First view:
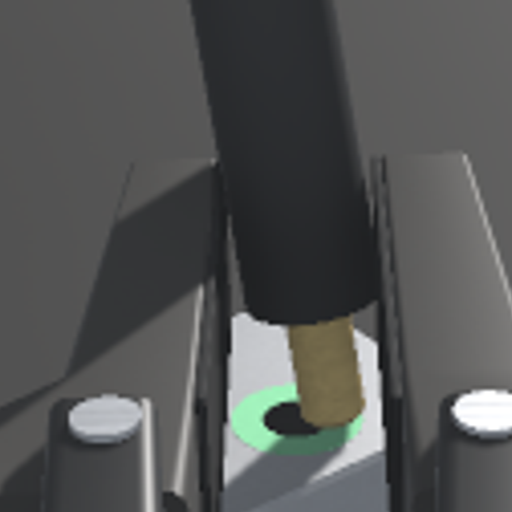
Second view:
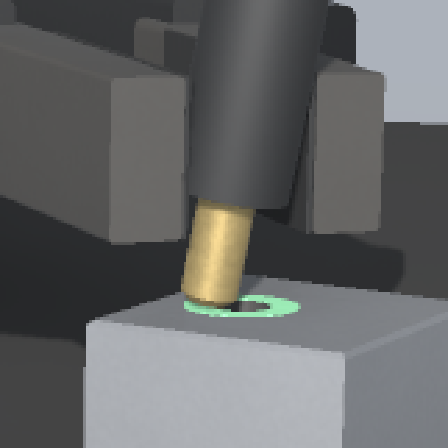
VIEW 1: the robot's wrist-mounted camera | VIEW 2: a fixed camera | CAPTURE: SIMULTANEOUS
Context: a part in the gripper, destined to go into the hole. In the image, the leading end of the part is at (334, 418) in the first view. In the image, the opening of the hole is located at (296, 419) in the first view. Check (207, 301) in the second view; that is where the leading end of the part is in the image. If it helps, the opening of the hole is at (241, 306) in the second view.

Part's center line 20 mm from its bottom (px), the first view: (296, 195)
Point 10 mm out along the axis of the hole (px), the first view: (293, 314)
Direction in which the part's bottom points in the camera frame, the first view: [0.17, 0.96, 0.22]
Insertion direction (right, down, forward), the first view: [0.05, 0.94, 0.34]
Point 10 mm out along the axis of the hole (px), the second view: (244, 204)
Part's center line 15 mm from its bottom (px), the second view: (236, 151)
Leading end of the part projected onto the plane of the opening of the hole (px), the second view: (207, 306)
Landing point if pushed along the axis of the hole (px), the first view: (335, 423)

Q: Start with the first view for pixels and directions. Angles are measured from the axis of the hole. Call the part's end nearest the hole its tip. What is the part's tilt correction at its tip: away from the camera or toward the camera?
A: The tip needs 6° away from the camera.

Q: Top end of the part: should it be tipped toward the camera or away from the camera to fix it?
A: toward

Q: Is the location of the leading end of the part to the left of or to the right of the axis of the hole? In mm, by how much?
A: 3.2 mm right

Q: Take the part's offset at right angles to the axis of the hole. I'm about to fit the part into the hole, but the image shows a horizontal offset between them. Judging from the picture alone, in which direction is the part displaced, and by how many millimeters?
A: Right, 3.2 mm.

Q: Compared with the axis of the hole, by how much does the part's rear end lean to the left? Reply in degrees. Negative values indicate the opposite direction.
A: 8

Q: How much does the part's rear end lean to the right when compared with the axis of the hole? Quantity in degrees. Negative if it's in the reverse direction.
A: -8

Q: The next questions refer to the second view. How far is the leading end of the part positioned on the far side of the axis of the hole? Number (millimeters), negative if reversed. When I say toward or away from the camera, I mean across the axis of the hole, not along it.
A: -0.6

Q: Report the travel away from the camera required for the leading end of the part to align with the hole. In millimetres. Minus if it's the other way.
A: 0.6
